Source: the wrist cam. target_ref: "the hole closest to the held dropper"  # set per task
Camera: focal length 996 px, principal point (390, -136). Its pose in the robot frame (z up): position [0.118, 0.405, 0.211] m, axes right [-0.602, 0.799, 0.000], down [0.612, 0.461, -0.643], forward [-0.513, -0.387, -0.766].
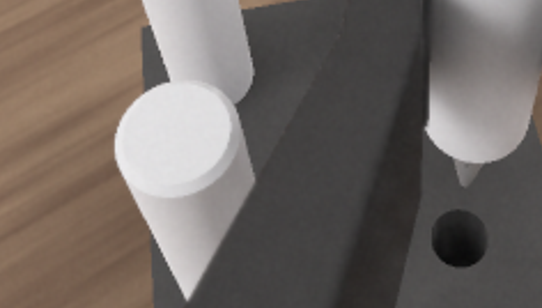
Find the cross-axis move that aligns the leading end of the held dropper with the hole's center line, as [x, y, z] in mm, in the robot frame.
[2.7, 1.8, 0.0]

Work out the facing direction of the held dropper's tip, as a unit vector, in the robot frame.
[0.00, 0.00, -1.00]

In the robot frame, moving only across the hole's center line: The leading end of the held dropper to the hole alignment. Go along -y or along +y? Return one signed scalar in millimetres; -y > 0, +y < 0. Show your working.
Move right ≈ 0.4 mm, along [-0.44, 0.90, 0.00]
Move to the far side ≈ -3.2 mm, along [-0.90, -0.44, 0.00]
y: 0.4 × 0.9 + -3.2 × -0.44 = 1.8 mm
So: -1.8

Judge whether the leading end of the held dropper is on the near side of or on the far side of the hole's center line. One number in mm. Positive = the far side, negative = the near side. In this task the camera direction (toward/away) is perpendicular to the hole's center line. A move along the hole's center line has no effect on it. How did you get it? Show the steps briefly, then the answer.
Tip at (465, 181), hole at (459, 238)
Gap along the axis ≈ 14.3 mm
Pushed straight in, it lands at (460, 217)
Its miss has a component of 20.5 px to the far side
Scale that way ≈ 6.35 px/mm
Offset = 20.5 / 6.35 = 3.2 mm
So: 3.2

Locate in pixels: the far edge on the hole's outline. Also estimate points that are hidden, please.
(463, 210)

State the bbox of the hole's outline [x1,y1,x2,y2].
[430, 209, 488, 267]

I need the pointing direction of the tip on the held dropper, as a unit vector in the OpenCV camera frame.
[0.00, 0.64, 0.77]

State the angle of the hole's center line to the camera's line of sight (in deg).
20

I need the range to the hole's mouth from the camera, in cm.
16.6 cm

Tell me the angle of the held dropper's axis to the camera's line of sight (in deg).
23

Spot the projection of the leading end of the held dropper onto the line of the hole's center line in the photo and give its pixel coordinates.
(464, 202)

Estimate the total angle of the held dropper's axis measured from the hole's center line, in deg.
0
